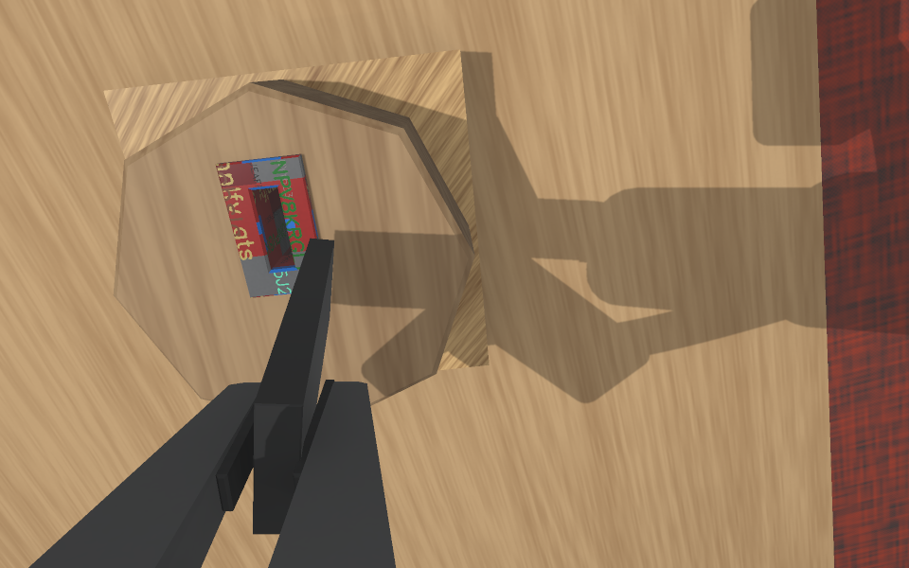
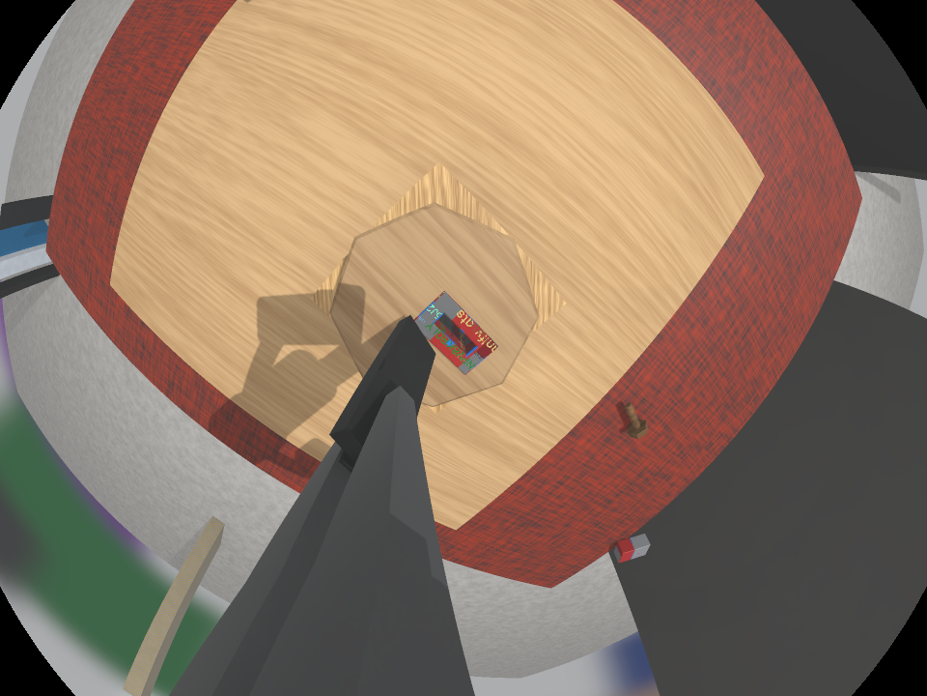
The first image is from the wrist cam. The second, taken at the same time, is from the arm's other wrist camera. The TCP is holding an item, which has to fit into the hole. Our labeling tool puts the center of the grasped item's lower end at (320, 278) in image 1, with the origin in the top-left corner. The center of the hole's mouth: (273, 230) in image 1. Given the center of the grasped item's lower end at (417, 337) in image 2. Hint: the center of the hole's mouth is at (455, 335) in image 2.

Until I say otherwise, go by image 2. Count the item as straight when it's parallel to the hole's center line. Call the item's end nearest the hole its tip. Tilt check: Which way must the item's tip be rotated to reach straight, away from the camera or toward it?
The tip must be rotated 5° away from the camera.

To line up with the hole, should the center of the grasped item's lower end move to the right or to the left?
right

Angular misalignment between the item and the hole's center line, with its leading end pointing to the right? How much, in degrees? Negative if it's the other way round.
+4

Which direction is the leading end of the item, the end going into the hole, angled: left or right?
right

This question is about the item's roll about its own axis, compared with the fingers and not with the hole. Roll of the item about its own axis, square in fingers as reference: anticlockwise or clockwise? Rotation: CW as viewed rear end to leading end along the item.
clockwise

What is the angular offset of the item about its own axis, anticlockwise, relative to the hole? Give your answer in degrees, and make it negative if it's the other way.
-14

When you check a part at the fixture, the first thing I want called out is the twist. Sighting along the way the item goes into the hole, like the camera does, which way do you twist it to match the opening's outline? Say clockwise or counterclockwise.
counterclockwise
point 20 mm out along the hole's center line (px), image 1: (247, 257)
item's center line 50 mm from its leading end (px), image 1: (295, 389)
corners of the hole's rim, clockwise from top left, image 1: (251, 190), (276, 187), (294, 268), (270, 270)
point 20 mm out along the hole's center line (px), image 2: (455, 353)
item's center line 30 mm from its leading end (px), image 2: (401, 374)
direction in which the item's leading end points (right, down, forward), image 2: [0.06, -0.44, 0.90]
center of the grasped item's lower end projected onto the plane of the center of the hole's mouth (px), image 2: (419, 332)
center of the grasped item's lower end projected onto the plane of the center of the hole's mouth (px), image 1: (324, 270)

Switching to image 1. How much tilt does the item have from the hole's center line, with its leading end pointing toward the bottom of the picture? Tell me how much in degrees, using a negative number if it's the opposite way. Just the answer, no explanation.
+1
